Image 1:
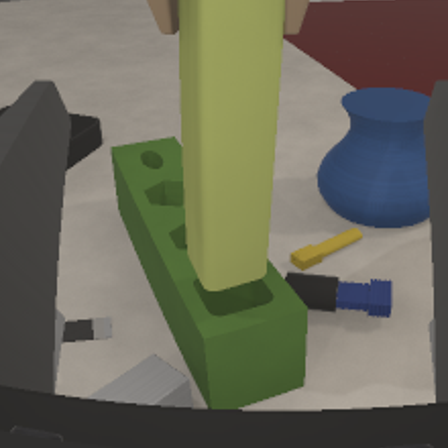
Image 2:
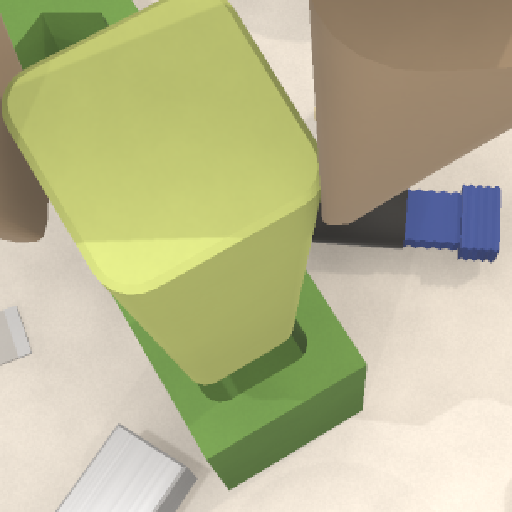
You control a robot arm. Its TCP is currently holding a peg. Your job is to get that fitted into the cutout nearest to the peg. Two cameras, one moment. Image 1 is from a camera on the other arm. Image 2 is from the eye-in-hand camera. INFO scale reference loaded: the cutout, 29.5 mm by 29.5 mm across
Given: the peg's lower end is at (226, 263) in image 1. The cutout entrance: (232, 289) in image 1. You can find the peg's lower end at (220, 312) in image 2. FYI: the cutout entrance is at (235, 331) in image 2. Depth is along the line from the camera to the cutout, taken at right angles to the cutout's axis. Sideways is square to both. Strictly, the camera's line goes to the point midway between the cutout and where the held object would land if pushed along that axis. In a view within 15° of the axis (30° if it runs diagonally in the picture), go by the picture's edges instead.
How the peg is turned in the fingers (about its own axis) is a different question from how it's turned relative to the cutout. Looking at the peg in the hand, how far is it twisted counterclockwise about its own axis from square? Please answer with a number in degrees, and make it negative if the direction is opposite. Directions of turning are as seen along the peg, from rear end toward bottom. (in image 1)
28
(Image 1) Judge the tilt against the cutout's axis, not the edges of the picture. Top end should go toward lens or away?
away
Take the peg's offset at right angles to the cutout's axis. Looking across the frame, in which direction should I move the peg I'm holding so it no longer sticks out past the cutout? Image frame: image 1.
To the right.
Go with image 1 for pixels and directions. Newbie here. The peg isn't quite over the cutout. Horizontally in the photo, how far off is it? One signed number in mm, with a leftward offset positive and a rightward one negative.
+2.1 mm
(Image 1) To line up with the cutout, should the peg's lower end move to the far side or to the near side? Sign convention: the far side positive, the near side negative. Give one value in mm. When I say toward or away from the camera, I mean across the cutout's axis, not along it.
-0.6
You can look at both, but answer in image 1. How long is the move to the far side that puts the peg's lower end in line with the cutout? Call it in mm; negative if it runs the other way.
-0.6
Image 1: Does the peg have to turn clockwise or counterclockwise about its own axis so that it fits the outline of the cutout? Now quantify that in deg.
0°
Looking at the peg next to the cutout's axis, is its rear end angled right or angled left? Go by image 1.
right
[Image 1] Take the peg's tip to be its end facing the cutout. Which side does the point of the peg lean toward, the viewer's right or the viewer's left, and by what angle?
The viewer's left, 2°
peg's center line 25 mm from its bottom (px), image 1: (226, 220)
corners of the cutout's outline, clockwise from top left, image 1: (189, 278), (250, 263), (278, 300), (212, 319)
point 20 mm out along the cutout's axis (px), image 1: (230, 252)
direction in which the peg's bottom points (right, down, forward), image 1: [-0.06, 0.87, 0.49]
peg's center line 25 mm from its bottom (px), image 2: (214, 294)
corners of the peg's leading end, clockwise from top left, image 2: (143, 293), (240, 239), (295, 331), (200, 388)
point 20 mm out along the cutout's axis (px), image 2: (226, 305)
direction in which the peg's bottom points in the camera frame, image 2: [-0.10, 0.15, 0.98]
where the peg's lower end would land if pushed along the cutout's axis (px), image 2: (227, 331)
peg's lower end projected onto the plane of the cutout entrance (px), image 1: (227, 289)
